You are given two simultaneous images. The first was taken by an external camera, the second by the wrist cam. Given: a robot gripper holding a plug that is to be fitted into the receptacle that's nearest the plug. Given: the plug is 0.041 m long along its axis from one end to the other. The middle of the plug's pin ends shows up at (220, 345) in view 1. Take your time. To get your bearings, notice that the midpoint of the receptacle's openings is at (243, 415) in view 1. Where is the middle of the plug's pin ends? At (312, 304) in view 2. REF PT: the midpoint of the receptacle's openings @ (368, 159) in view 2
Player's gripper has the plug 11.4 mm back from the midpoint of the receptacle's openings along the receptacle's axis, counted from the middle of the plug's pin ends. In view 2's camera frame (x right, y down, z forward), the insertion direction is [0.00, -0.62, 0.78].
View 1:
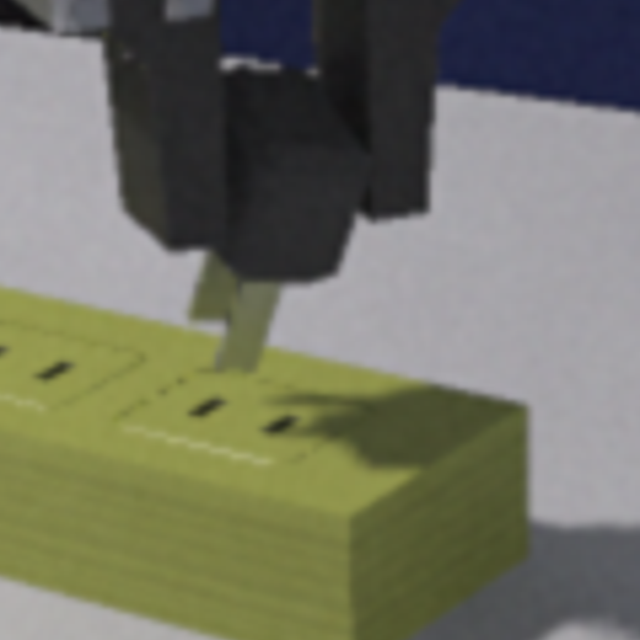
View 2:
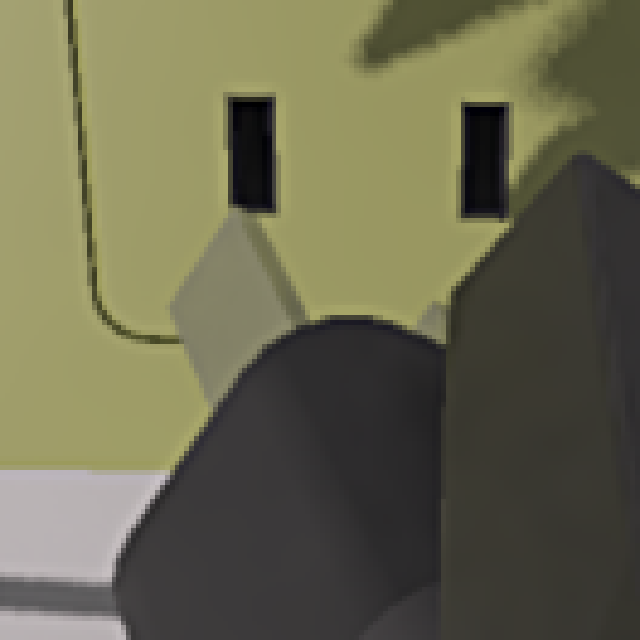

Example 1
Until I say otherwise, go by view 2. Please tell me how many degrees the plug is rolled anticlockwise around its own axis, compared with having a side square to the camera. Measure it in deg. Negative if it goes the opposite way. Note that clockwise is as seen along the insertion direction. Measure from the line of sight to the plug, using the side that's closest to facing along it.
33
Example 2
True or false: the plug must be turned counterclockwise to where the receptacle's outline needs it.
True
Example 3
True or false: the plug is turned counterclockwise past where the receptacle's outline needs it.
False
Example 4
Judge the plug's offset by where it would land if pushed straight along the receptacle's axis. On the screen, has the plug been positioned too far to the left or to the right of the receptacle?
It has been positioned too far to the left.
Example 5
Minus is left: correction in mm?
2 mm
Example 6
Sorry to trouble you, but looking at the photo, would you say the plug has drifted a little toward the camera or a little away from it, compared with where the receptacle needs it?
away
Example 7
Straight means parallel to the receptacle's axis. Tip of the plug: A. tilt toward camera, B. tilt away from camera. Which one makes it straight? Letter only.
A
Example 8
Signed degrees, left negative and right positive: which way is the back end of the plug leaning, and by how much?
+19°
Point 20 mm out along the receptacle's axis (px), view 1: (239, 289)
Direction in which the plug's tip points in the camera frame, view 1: [-0.18, 0.82, 0.54]
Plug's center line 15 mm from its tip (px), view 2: (400, 474)
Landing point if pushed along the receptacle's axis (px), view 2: (325, 188)
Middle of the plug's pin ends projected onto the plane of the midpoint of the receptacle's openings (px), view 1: (222, 417)
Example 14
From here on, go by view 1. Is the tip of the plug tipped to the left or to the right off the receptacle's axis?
Left
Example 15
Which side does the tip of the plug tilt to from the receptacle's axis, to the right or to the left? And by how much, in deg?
16° left
